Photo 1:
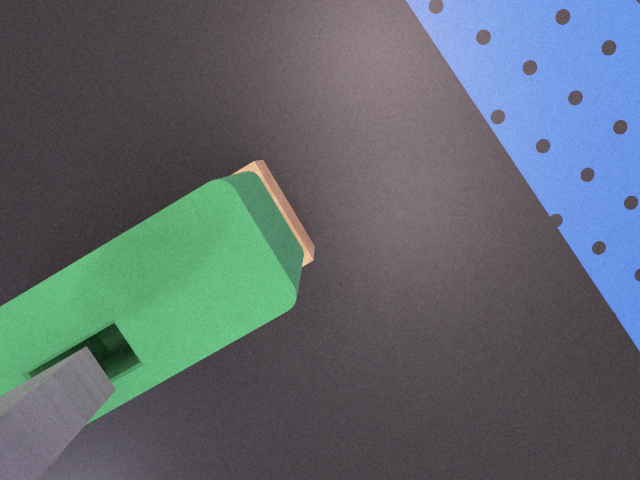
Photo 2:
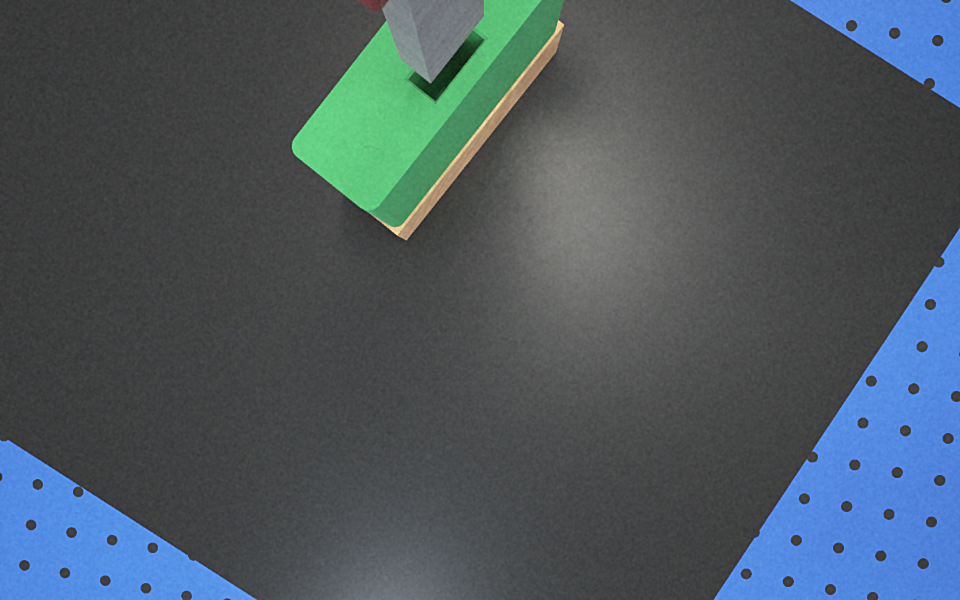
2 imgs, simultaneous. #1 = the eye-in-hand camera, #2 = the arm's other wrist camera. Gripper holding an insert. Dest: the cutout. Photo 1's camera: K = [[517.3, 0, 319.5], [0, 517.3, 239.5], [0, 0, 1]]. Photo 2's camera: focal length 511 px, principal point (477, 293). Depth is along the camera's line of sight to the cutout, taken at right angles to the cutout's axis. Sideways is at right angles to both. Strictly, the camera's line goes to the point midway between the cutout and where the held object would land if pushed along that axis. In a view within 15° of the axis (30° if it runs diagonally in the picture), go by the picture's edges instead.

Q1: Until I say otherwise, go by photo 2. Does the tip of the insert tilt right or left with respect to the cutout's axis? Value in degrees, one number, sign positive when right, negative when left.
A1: 0
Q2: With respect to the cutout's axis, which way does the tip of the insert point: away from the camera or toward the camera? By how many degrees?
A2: 0°
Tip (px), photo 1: (53, 395)
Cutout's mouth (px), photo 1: (82, 368)
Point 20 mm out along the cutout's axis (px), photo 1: (35, 412)
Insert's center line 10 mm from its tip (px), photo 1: (25, 420)
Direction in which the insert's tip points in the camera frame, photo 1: [0.00, -0.17, 0.99]
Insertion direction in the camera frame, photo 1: [0.00, -0.17, 0.99]
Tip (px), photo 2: (442, 38)
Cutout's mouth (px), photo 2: (446, 58)
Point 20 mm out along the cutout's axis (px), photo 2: (440, 25)
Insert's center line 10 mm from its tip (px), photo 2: (439, 19)
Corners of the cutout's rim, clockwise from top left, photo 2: (456, 16), (484, 38), (435, 100), (407, 78)
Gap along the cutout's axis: 13.2 mm
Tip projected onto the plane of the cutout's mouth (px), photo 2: (445, 58)
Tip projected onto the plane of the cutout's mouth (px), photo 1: (82, 369)
